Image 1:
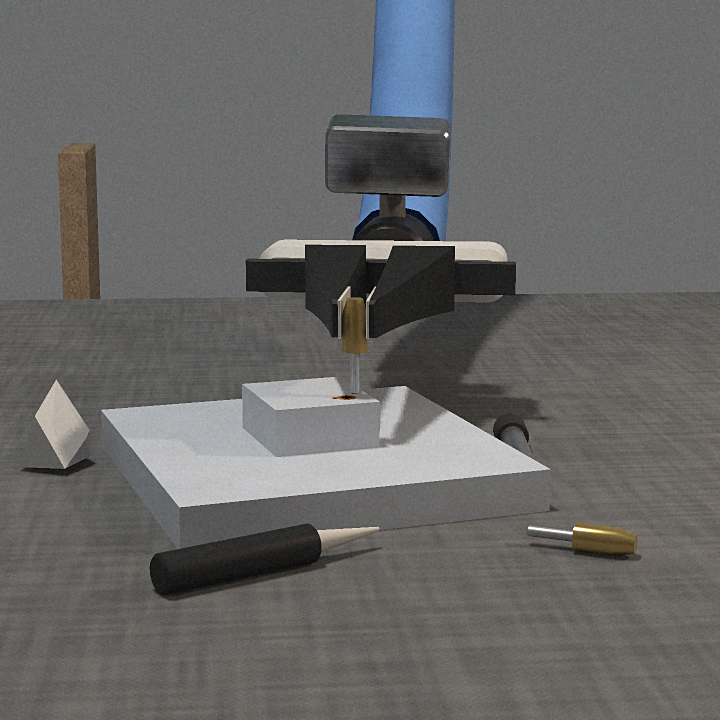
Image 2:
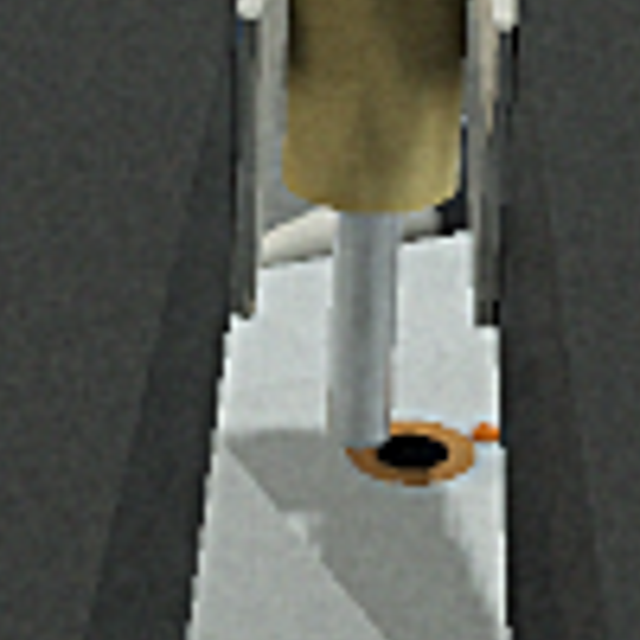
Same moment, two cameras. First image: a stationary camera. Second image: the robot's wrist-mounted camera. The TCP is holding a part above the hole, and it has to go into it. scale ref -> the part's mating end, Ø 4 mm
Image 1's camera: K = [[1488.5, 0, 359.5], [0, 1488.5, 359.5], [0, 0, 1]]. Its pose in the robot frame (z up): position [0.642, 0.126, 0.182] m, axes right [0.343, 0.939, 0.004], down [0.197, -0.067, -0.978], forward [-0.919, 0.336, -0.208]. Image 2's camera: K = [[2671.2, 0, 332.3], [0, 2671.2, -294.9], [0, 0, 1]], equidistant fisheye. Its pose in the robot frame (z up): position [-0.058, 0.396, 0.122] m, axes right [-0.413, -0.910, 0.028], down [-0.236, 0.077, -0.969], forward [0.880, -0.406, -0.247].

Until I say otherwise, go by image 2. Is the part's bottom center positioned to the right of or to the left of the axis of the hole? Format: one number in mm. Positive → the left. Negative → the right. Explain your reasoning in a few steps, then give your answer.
Bottom at [358, 438], hole at [412, 452]
Gap along the axis ≈ 1.6 mm
Pushed straight in, it lands at [357, 460]
Its miss has a component of 54.4 px to the left
Scale that way ≈ 16.0 px/mm
Offset = 54.4 / 16.0 = 3.4 mm
So: 3.4
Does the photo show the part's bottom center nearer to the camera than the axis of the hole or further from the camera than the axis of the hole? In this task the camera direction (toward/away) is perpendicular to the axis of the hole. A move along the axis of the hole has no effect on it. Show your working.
Image 2: bottom at [358, 438], hole at [412, 452]
Image 1: bottom at [355, 393], hole at [346, 397]
Let g be the gap along the axis, d the offset away from image 2's camera, and s the offset to the right in image 2
s ≈ -3.4 mm
In image 2 it looks 0.7 mm out along the axis: 0.86 g + 0.5 d + 0.01 s = 0.7
In image 1 it looks 1.7 mm out along the axis: 0.97 g - 0.23 d + 0.03 s = 1.7
Solving: g = 1.6 mm, d = -1.2 mm
So: nearer
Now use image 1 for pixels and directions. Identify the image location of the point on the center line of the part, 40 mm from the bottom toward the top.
[354, 299]
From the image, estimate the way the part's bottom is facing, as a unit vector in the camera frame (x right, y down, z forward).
[0.00, 0.98, 0.21]
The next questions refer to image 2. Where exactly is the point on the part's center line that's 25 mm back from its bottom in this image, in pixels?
[375, 69]
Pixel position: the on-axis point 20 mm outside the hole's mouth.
[425, 164]
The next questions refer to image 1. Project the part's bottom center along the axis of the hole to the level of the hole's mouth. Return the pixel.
[355, 397]
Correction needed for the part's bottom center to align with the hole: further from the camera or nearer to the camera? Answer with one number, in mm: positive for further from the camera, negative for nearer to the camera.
-0.9
